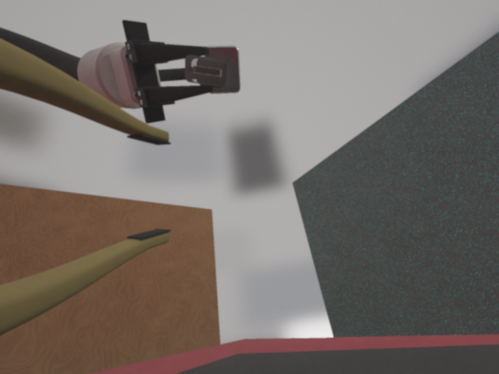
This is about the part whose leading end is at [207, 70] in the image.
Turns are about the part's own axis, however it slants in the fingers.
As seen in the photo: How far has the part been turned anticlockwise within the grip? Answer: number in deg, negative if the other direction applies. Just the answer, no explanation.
-10
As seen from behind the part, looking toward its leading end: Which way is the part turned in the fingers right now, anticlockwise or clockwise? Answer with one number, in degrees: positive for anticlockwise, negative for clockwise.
10
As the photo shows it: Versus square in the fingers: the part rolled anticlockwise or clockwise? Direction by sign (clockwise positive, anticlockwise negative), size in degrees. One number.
10
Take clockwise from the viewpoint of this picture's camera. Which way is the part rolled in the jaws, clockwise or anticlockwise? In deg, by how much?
10 degrees clockwise
